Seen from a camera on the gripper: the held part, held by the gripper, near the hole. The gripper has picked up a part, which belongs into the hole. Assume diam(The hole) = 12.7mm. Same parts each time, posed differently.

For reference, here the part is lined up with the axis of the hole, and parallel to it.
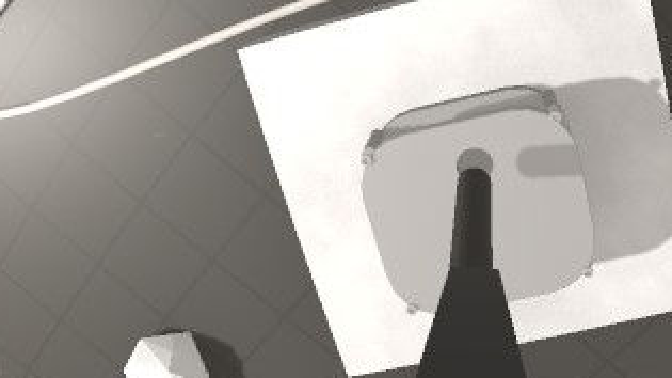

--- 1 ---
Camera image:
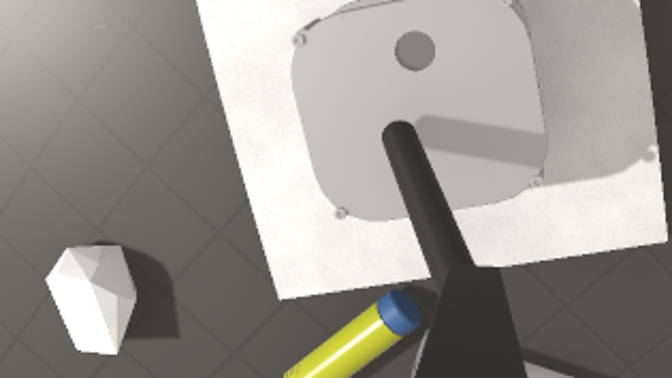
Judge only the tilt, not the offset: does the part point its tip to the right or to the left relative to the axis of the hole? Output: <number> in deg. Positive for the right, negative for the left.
-17.1
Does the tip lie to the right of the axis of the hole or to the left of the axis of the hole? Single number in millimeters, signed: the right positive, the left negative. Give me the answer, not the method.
-5
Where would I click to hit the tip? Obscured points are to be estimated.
(398, 136)
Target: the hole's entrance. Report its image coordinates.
(415, 51)

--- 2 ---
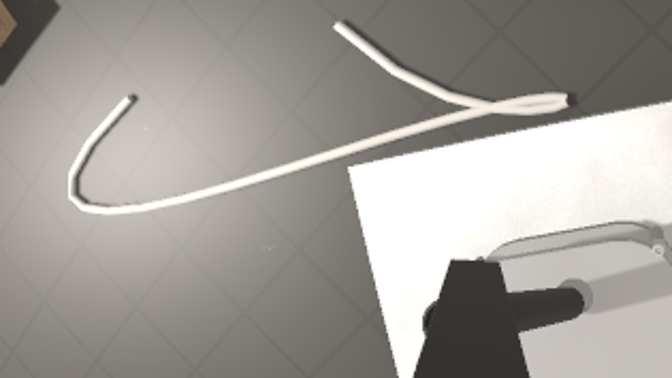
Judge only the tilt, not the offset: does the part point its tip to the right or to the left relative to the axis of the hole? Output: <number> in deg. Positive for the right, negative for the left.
+13.3
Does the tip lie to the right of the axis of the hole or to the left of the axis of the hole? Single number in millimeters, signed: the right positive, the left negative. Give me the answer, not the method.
-1
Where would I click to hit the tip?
(567, 303)
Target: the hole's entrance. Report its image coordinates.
(574, 296)

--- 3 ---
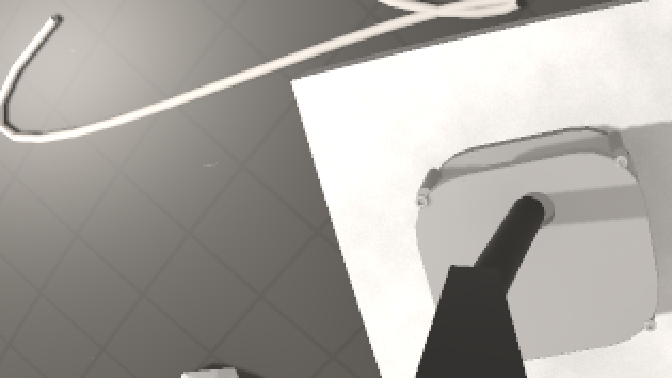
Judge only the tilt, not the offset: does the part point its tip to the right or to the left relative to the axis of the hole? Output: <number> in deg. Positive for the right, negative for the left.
+7.2
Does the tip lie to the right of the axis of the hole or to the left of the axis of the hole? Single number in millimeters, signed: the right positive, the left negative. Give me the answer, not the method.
-2
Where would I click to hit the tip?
(528, 212)
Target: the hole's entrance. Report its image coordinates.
(535, 210)

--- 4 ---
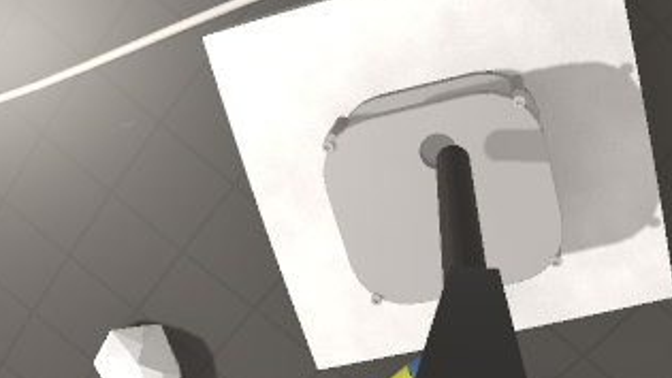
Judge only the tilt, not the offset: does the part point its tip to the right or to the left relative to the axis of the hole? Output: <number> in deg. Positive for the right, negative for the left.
-5.1
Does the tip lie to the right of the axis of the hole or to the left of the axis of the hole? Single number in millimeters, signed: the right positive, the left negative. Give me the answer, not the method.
+5
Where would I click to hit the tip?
(452, 160)
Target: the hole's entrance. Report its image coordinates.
(438, 151)

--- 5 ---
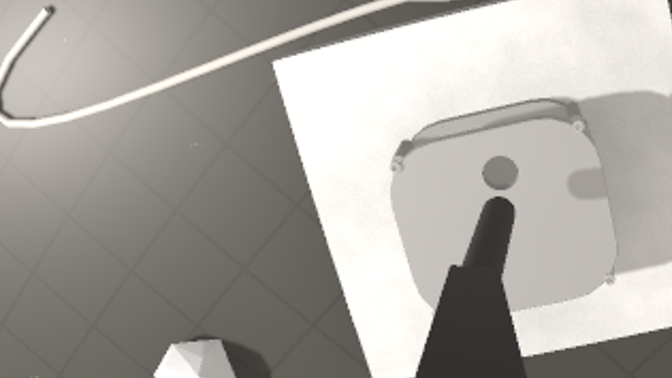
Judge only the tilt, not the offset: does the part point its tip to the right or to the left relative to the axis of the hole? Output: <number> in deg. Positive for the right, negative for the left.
+3.3
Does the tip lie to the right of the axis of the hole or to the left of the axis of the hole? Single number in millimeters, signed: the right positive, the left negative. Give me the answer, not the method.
0
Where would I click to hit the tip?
(498, 212)
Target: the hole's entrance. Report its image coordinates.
(500, 173)

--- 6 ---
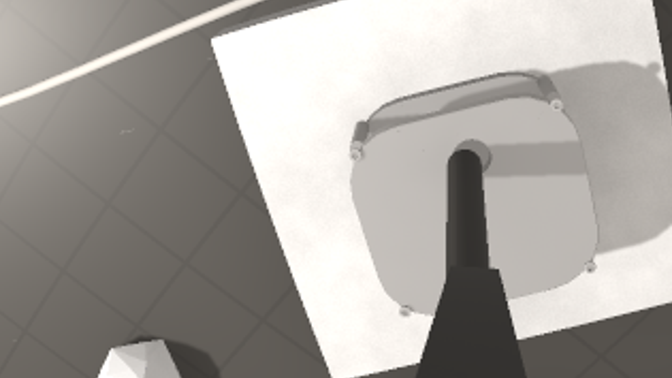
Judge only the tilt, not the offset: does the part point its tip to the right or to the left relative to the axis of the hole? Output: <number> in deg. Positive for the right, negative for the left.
+2.1
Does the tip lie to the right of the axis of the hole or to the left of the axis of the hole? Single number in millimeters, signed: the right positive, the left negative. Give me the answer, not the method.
-3
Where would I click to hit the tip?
(464, 165)
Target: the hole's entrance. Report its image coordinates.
(471, 158)

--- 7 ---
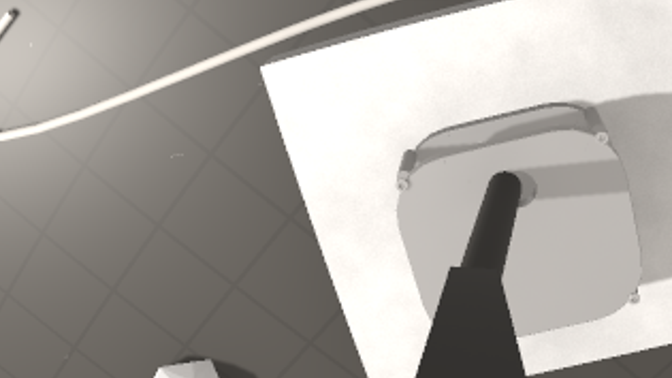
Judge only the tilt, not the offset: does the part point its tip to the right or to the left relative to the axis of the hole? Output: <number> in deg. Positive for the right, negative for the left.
+6.4
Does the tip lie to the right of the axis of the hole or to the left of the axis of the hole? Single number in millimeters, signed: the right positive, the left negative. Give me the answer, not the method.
-4
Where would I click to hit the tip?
(505, 187)
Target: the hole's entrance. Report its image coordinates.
(517, 189)
